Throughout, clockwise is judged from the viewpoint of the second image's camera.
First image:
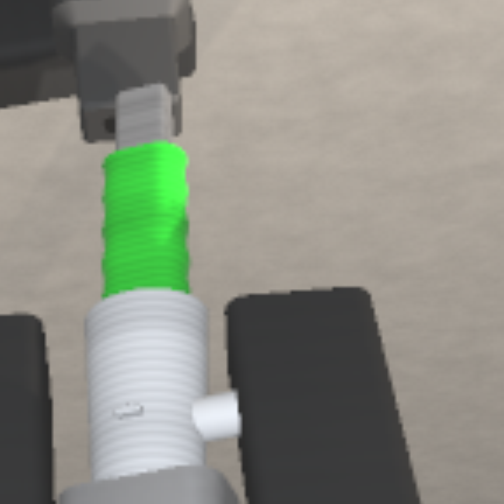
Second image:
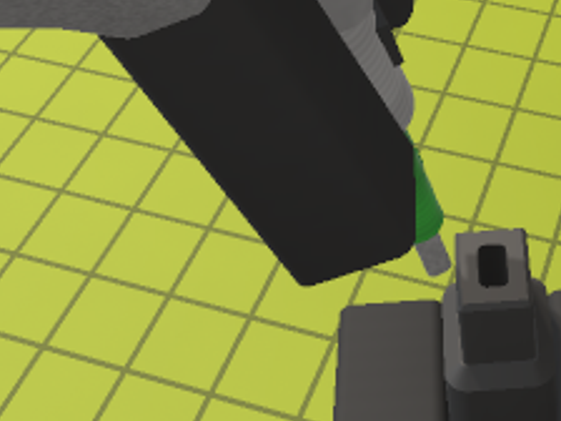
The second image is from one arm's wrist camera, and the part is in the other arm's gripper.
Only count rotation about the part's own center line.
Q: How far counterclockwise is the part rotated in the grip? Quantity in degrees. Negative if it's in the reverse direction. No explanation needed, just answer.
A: 18
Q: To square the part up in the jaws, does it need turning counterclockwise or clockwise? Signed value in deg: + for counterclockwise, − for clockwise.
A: -18
